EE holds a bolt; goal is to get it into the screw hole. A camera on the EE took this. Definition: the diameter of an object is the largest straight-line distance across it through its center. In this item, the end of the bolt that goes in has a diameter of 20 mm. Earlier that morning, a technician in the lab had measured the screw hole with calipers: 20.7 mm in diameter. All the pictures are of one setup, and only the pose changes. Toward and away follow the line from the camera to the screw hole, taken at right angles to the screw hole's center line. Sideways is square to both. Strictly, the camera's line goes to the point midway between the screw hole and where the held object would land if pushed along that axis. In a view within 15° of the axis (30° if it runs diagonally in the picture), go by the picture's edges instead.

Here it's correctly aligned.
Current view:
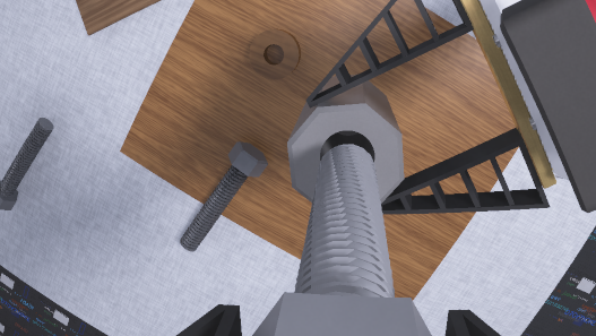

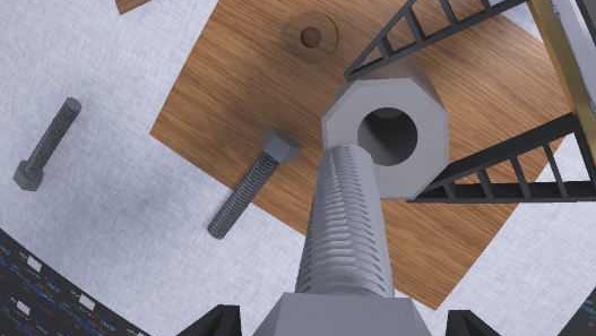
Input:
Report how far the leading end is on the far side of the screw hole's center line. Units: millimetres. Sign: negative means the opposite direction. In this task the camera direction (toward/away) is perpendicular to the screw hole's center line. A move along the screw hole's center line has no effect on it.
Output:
14
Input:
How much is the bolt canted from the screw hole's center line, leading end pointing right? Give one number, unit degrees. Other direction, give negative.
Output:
-4.2
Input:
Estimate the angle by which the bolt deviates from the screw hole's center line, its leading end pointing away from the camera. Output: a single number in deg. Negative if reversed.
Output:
1.1

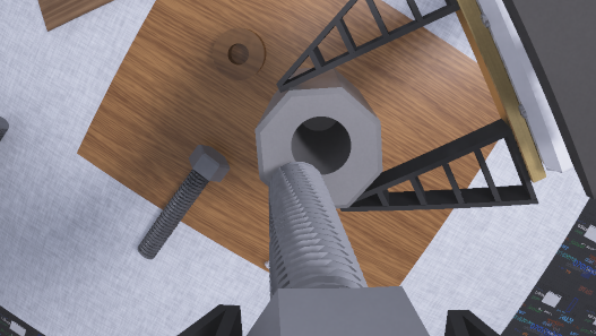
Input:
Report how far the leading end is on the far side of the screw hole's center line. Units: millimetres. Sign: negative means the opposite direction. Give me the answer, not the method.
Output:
15
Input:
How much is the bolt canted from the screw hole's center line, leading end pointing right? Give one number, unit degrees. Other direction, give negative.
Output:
-4.7
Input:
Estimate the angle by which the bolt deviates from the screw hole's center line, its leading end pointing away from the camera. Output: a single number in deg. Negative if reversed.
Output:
2.1

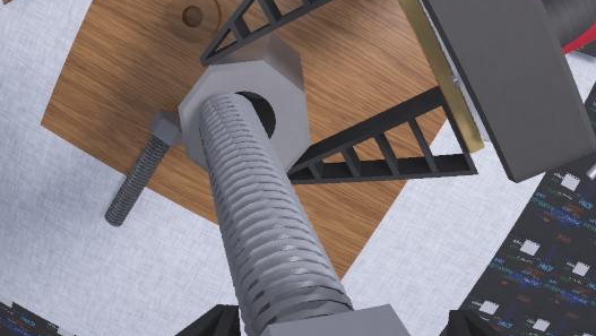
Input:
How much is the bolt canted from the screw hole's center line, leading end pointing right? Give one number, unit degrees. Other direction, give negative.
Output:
-15.4
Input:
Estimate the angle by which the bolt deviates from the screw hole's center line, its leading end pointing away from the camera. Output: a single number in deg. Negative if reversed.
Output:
-2.4

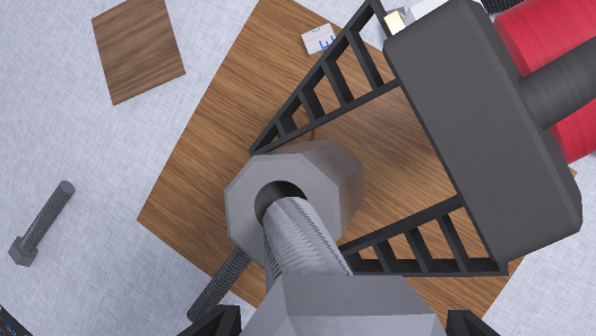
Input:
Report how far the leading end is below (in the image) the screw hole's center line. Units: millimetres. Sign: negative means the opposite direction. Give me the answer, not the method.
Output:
4
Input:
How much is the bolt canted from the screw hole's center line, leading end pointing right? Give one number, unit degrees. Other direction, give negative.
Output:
-17.4
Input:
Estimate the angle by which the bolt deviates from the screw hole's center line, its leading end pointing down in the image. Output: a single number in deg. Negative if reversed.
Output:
0.0

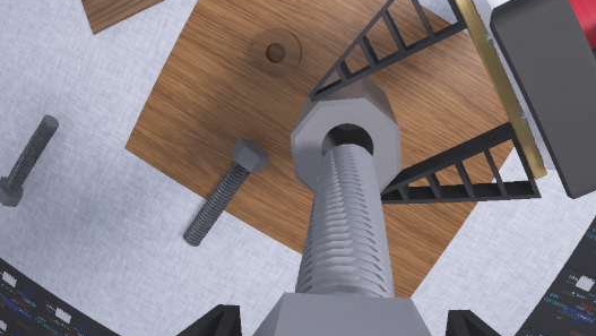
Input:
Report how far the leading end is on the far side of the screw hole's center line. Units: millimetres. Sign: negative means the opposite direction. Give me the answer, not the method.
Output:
0
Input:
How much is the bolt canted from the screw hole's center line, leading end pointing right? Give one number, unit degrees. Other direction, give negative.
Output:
0.1
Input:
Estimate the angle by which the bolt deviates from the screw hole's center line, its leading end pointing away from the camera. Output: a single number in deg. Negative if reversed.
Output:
0.0

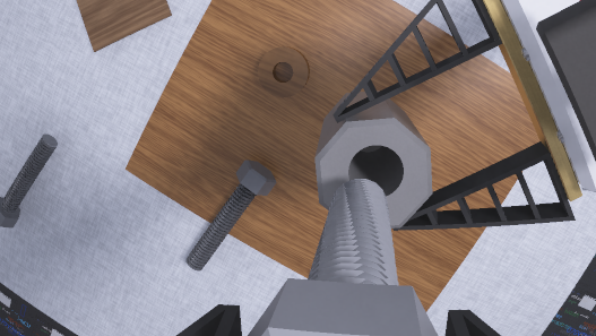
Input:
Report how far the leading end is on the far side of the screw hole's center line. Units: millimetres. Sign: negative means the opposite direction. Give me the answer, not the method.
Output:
7
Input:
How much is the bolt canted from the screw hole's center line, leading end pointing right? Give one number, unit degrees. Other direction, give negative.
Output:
1.9
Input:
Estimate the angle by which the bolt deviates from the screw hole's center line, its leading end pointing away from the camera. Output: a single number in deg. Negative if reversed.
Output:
5.4

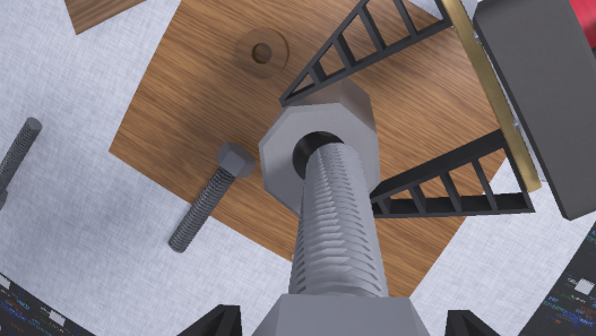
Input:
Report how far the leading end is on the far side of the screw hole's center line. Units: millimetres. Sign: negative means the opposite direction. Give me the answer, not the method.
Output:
0
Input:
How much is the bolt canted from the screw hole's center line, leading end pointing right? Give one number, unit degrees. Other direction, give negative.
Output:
-2.1
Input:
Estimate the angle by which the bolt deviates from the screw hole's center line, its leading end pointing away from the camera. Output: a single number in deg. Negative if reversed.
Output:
0.0
